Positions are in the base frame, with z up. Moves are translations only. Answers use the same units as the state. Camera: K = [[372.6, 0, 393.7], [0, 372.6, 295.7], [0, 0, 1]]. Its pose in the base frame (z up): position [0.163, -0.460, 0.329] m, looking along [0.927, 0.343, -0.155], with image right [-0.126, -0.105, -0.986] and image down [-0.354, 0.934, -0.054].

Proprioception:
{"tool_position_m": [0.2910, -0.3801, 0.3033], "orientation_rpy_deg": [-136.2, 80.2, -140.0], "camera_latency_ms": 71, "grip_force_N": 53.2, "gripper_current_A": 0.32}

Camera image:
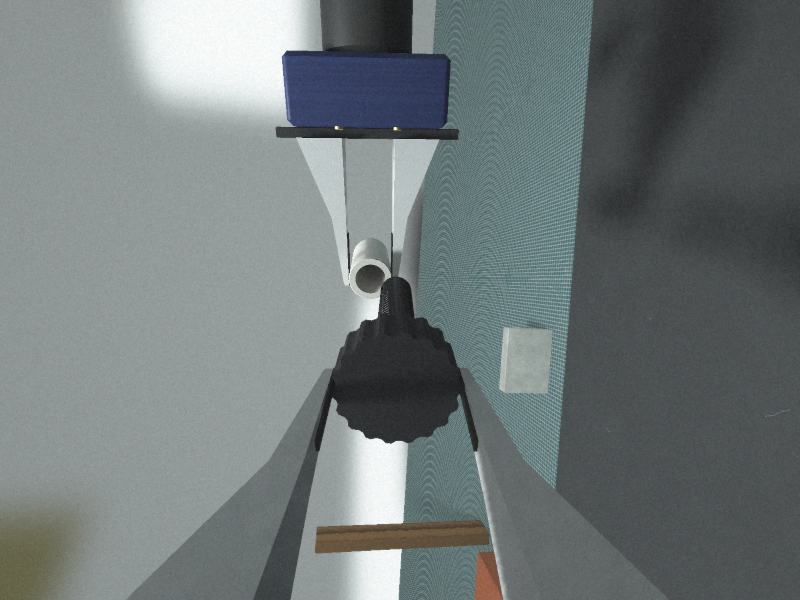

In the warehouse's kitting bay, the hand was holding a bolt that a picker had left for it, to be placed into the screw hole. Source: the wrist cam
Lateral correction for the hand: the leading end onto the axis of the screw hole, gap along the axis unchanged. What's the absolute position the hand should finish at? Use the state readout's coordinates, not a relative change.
[0.2921, -0.3793, 0.3196]
